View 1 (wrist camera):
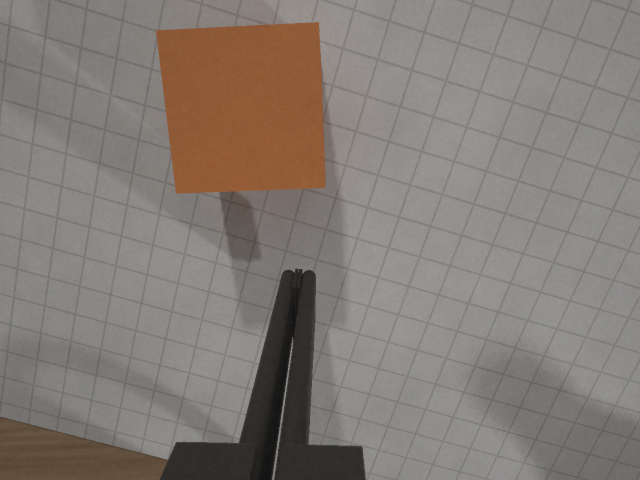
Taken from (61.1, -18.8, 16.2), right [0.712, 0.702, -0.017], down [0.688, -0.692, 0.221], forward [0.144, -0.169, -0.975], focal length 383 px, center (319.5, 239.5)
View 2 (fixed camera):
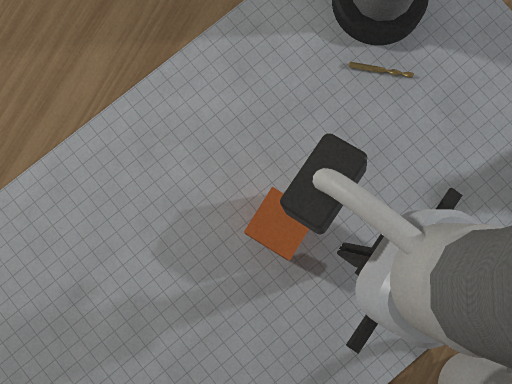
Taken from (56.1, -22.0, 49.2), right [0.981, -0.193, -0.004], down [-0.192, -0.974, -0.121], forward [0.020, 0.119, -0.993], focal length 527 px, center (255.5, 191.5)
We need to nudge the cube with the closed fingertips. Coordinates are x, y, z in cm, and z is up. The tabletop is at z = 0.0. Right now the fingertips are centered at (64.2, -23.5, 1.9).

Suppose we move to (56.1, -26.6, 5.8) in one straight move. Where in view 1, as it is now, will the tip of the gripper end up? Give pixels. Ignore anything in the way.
(5, 228)

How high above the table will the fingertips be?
5.8 cm

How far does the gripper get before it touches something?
All the way

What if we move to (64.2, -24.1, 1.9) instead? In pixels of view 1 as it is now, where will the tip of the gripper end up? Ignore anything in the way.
(288, 304)

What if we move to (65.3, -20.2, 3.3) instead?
(384, 267)

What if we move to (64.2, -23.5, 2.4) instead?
(298, 299)

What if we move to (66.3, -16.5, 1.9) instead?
(468, 208)

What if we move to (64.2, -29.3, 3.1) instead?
(194, 405)

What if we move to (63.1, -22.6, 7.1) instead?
(279, 316)

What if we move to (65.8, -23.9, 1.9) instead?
(321, 327)

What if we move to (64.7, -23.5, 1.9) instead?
(308, 304)
